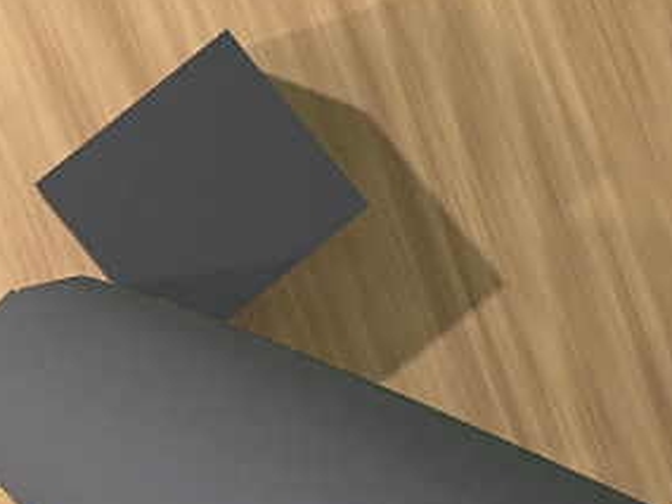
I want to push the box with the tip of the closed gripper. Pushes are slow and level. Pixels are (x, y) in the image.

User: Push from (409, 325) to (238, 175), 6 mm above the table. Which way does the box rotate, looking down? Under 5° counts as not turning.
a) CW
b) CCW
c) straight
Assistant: b
